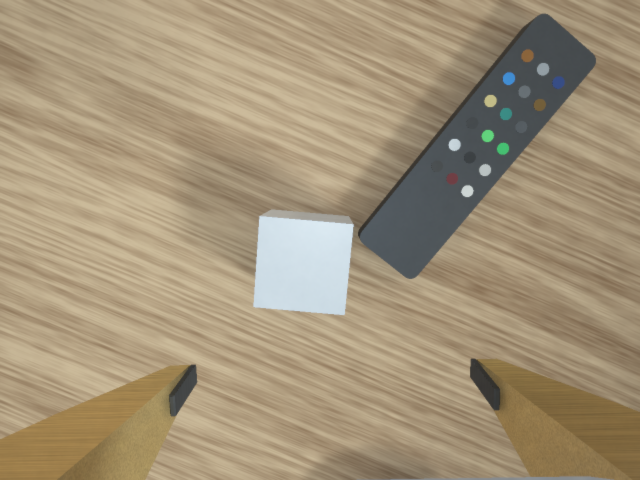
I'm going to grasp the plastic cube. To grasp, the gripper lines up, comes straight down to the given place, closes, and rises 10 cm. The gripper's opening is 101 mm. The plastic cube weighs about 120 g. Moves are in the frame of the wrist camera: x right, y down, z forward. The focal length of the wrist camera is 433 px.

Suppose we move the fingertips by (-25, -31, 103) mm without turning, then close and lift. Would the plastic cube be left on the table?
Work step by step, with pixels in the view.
Open fingertips: (204, 270) and (369, 266)
Their height above the table: 25 mm
Way in: clear.
The fingers overlap it by 26 mm from their tips.
Width at the pads: 51 mm
Once gripped, the pads press on it about 5° from head-on.
Weight: about 120 g
Center of mass: (305, 257), 6 mm horizontally from the middle of where it's gripped
The pads can hold that.
Answer: No.
